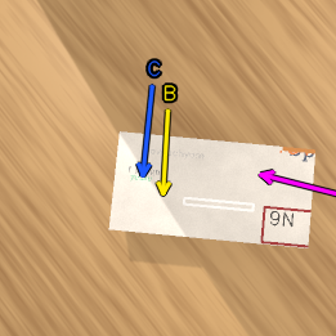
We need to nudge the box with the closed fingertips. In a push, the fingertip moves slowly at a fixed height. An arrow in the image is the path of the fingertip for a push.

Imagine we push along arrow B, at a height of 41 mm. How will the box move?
It slides, and turns counterclockwise by about 30° (seen from above).
